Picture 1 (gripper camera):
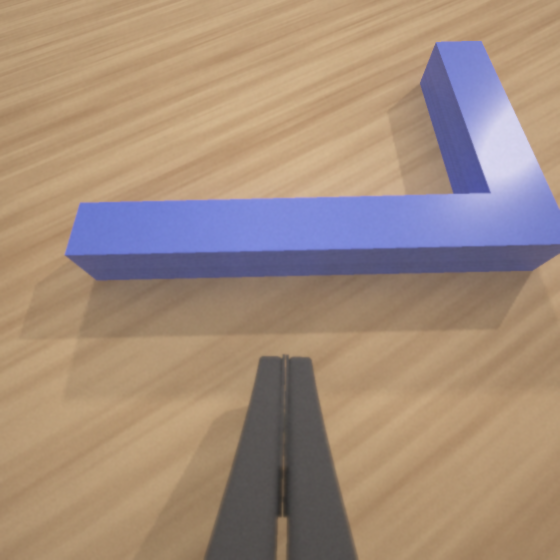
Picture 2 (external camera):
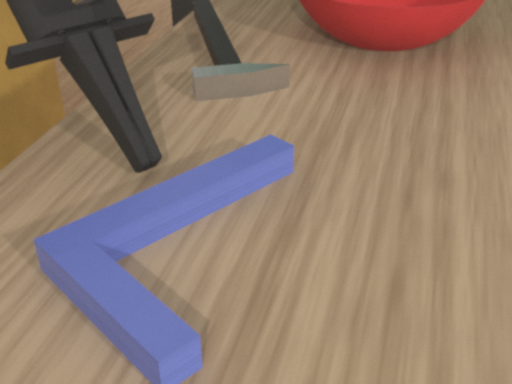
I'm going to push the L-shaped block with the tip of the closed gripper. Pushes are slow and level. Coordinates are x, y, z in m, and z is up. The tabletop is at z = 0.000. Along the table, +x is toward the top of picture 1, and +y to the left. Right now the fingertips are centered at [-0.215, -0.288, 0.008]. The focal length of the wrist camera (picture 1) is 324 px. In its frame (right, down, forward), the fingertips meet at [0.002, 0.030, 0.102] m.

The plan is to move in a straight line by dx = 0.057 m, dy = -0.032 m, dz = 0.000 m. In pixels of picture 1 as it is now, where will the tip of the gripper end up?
[365, 223]

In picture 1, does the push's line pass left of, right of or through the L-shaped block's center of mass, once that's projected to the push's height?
Through it

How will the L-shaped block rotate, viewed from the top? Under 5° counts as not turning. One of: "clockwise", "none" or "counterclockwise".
none

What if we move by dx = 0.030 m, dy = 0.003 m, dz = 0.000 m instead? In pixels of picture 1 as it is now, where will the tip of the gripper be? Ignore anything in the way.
[275, 287]
